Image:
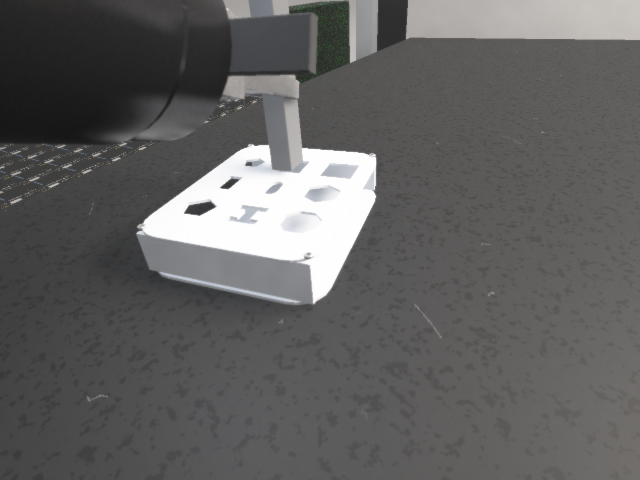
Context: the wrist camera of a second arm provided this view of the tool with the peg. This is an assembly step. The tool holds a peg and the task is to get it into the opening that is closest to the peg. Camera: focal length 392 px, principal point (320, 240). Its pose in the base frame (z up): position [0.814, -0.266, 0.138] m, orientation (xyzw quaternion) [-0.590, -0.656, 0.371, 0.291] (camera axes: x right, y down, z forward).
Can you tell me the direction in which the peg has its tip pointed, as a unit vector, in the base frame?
[0.05, 0.02, -1.00]
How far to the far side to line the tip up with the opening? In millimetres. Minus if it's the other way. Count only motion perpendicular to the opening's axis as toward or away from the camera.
+3.5
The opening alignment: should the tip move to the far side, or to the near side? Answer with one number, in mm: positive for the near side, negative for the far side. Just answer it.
-3.5
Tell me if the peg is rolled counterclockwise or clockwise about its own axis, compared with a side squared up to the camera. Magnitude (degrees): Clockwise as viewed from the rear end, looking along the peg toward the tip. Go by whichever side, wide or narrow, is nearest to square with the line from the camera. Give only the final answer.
Clockwise, 26.4°
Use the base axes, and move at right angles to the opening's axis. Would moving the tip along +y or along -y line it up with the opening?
+y
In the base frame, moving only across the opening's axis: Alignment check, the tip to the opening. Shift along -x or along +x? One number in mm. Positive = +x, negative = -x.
-4.5
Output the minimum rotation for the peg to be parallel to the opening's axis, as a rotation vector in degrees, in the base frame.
[-1, 3, 0]
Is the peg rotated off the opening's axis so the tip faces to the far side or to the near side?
Near side
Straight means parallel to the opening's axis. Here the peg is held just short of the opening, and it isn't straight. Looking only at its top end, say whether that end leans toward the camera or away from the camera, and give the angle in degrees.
Away from the camera, 3.1°
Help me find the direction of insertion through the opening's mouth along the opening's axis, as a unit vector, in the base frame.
[0.00, 0.00, -1.00]
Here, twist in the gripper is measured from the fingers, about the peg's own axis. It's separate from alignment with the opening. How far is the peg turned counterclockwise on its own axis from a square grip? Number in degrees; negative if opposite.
0.0
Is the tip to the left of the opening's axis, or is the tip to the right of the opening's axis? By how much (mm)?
Left, 4.7 mm
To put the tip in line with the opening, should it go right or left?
Right
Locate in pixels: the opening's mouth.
(294, 166)
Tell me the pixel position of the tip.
(288, 165)
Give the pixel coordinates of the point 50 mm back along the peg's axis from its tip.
(279, 89)
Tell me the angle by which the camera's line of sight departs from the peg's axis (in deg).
70.4°
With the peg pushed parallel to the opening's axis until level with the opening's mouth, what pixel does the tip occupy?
(288, 168)
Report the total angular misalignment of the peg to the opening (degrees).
3.1°
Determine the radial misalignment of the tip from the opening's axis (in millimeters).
5.8 mm
